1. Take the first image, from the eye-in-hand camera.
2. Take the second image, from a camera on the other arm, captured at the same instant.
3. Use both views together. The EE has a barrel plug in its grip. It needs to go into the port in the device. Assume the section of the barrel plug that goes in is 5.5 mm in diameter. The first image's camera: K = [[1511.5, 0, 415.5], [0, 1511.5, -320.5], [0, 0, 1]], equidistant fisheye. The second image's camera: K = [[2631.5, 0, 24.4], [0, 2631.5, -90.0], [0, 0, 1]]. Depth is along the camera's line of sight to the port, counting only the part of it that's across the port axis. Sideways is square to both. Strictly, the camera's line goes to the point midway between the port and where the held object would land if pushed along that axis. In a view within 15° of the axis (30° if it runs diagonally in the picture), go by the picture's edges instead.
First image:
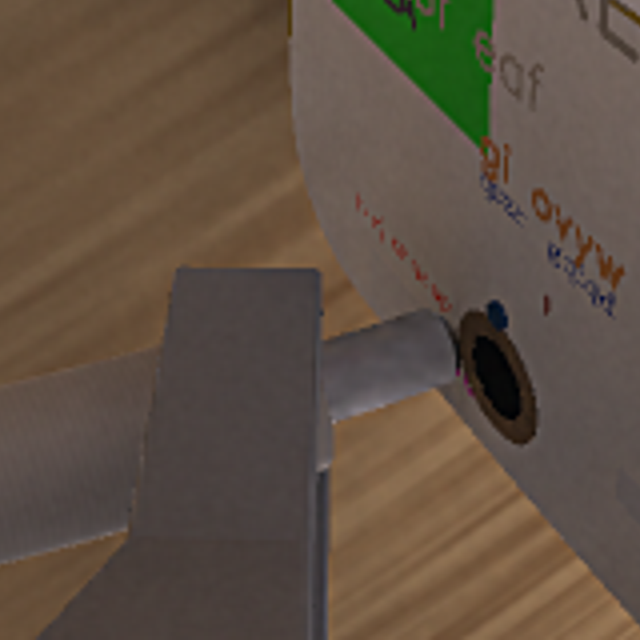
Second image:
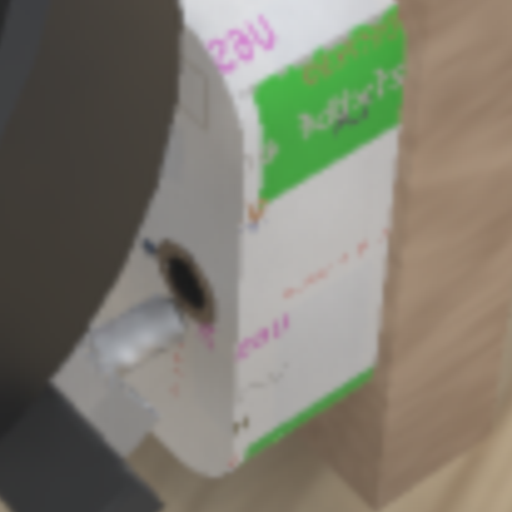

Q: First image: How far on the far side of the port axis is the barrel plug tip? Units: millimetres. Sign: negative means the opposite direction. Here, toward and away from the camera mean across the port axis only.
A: 3
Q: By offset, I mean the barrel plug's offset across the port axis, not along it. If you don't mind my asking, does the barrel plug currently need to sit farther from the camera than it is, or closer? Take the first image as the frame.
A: closer
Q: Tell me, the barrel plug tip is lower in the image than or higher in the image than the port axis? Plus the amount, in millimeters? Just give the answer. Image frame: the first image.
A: 4 mm higher
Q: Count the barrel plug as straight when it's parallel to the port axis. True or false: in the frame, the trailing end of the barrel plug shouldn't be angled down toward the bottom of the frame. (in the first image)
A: False
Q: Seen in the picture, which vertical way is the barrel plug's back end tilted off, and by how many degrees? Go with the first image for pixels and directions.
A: Up, 2°
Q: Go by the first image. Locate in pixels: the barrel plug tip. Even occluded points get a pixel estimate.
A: (447, 342)
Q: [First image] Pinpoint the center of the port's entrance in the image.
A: (496, 377)
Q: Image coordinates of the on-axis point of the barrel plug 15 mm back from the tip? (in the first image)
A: (241, 408)
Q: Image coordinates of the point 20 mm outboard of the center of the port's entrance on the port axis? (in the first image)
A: (217, 483)
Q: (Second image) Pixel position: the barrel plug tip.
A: (174, 313)
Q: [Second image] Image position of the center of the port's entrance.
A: (186, 282)
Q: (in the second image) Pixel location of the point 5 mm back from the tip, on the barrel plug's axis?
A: (135, 336)
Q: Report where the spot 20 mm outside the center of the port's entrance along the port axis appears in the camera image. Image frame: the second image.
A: (27, 379)
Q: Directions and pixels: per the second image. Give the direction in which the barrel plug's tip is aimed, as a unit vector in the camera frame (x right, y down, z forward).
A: [0.83, -0.42, 0.38]
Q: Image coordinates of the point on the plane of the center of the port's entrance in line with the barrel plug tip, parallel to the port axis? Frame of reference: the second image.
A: (184, 307)
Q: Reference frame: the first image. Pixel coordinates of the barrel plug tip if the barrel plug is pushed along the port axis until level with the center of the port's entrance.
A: (463, 335)
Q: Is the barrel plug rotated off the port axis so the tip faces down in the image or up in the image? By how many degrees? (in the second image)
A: 1 degree down
